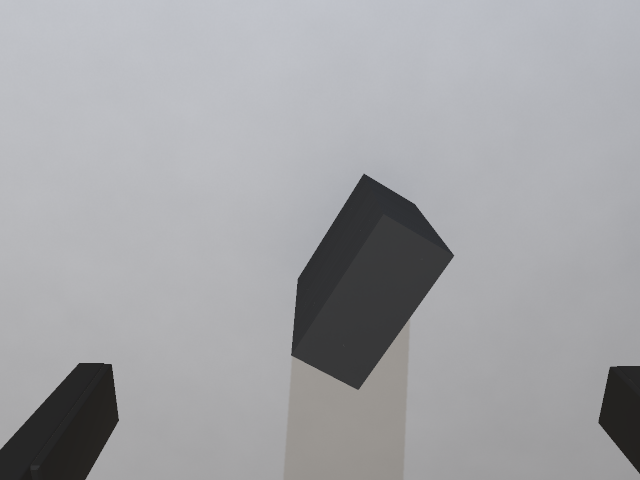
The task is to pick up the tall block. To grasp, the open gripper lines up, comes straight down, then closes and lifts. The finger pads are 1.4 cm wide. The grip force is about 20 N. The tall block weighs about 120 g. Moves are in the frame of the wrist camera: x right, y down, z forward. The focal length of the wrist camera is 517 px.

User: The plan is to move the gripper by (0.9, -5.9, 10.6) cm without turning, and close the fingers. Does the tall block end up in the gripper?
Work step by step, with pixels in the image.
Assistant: Open fingertips: (238, 171) and (483, 174)
Their height above the table: 3.2 cm
Way in: clear.
The fingers overlap it by 4.2 cm from their tips.
They only catch its edge, so the first finger pushes it aside.
Answer: No.
